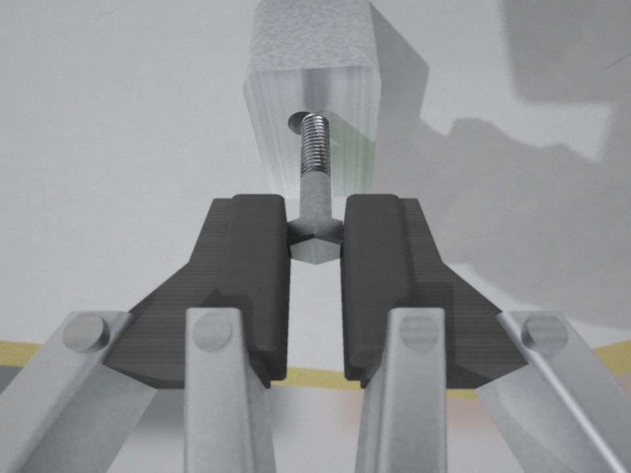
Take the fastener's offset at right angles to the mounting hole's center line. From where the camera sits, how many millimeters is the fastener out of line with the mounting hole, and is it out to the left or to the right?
2.6 mm, to the right
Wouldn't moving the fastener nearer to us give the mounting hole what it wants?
No
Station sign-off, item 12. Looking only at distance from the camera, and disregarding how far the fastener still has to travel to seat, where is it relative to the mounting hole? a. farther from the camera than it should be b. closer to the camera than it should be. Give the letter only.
b
